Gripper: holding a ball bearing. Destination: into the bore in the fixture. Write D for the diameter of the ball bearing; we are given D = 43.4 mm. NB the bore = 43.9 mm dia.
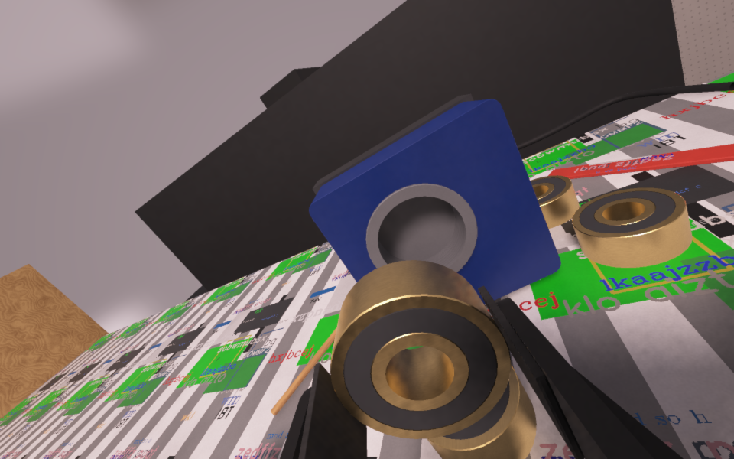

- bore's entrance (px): (421,239)
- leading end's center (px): (410,326)
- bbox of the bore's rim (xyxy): [378, 196, 465, 277]
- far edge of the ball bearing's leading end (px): (430,380)
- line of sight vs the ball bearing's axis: 37°
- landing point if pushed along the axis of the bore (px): (392,241)
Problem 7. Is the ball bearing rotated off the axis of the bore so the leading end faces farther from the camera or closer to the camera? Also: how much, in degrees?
farther, 4°
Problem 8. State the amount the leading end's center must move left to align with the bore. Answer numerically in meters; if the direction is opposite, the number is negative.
-0.0142
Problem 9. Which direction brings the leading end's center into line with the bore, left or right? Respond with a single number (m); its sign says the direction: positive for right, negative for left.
0.0142
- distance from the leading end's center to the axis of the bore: 0.0148 m
